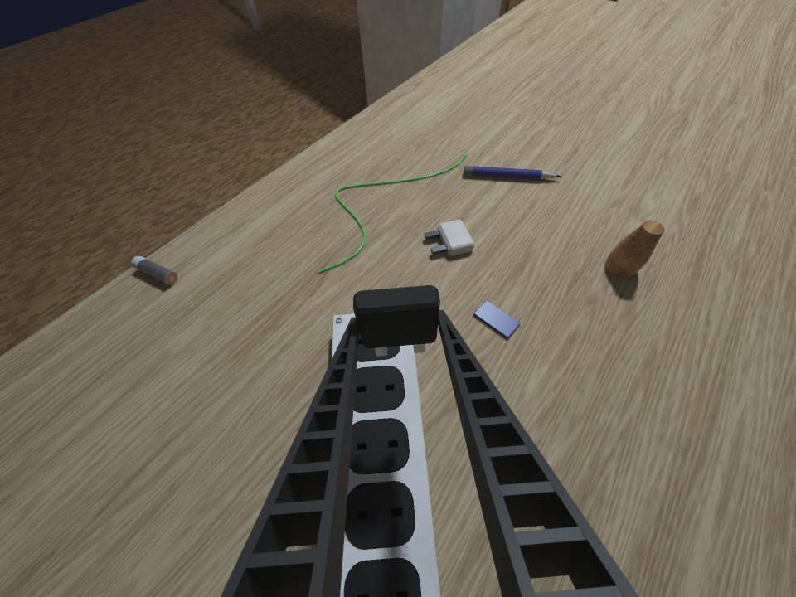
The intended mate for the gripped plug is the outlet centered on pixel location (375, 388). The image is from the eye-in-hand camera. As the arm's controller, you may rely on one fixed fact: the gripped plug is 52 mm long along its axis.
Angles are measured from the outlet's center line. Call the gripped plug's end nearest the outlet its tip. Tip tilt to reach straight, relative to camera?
5° away from the camera.
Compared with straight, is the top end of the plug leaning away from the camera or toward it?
Away
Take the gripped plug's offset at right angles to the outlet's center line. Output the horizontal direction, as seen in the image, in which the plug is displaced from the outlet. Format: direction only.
right
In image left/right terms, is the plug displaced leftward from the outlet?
No
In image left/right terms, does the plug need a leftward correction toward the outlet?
Yes
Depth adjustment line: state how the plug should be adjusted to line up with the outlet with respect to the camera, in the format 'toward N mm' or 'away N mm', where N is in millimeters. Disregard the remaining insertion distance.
away 4.9 mm
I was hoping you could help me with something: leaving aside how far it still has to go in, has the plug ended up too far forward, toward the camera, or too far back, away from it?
forward
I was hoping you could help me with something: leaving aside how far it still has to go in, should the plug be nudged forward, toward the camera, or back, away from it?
back
